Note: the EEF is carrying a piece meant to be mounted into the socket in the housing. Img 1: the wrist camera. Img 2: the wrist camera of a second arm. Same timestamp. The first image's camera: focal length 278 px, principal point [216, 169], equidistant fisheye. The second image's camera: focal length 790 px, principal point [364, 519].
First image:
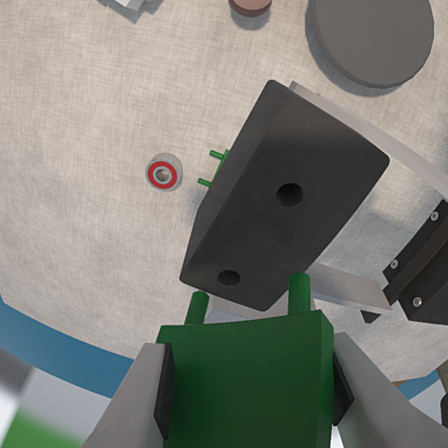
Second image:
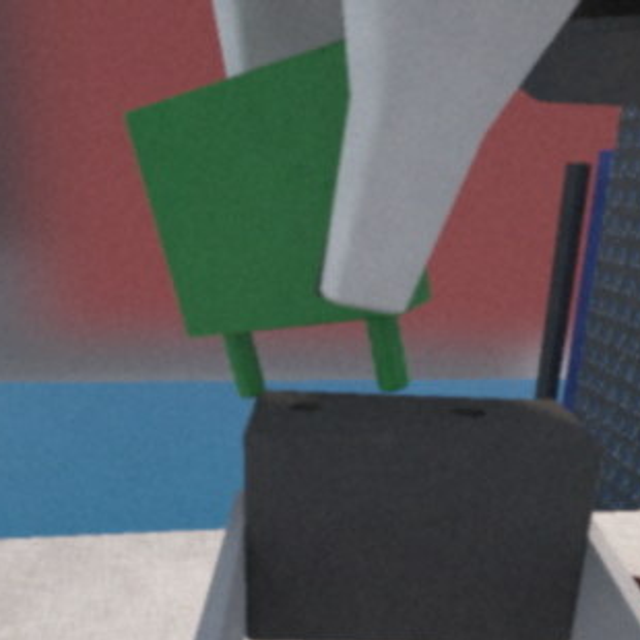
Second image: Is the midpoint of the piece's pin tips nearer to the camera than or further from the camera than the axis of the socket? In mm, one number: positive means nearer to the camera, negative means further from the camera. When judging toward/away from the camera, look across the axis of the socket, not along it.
4.3

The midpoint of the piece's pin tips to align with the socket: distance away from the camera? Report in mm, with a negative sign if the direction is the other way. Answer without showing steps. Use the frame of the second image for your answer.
4.3

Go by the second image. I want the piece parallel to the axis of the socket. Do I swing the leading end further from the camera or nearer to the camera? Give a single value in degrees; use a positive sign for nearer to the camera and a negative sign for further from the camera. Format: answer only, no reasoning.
0

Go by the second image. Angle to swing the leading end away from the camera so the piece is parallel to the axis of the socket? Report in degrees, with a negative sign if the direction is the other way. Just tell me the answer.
0

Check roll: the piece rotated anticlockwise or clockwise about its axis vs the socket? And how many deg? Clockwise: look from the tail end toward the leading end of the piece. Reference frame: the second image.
32 degrees clockwise

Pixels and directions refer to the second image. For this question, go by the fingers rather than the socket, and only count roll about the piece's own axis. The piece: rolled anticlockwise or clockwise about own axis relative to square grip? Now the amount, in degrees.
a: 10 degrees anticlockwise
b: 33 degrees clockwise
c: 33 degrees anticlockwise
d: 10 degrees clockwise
c

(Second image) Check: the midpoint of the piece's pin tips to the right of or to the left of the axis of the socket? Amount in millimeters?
11.9 mm left

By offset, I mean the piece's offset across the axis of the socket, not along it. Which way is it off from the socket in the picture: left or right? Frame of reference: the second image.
Left

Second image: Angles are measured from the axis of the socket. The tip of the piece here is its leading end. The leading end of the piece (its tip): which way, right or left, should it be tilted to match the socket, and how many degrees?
Left, 14°
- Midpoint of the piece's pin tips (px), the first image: [246, 287]
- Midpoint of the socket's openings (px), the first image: [256, 242]
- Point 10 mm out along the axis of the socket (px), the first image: [258, 270]
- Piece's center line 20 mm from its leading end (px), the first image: [234, 360]
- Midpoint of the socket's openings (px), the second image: [388, 409]
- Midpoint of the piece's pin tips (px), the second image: [319, 392]
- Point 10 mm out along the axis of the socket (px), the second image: [391, 352]
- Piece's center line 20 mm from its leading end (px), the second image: [292, 271]
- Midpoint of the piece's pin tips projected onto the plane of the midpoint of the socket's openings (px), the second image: [319, 413]
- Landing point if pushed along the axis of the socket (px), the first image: [246, 277]
